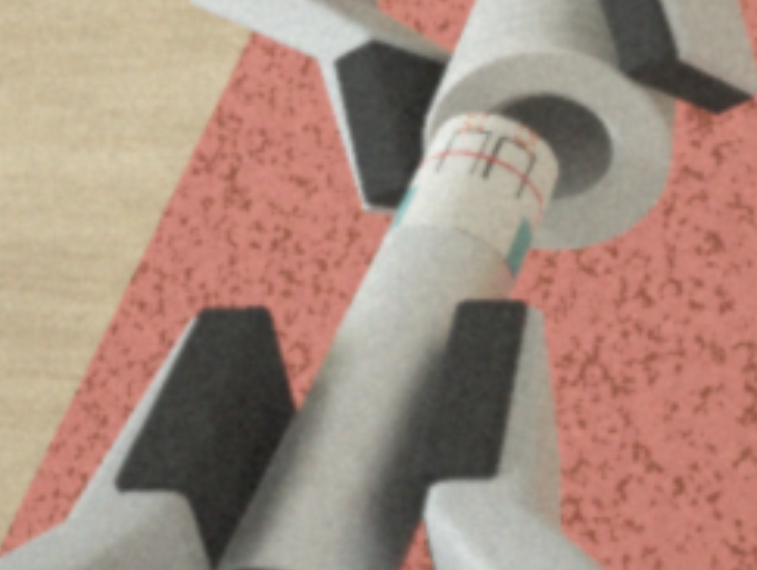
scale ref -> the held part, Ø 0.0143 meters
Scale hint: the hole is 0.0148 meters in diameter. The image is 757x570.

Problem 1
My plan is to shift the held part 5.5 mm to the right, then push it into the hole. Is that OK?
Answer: No. Swing the held part's rear end 6 deg to the right and 16 deg nearer to the camera, pivoting on its tip. Then make that move, and guide it straight in.
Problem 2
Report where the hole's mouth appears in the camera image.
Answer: x=548, y=155
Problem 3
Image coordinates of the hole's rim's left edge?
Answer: x=485, y=140
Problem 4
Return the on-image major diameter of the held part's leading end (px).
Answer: 126 px
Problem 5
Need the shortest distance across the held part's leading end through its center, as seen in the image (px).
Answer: 76 px
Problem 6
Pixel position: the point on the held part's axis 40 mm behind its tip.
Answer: x=346, y=492
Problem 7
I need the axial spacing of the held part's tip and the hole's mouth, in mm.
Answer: 2.0 mm
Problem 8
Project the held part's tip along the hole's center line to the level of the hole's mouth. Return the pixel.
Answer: x=501, y=144
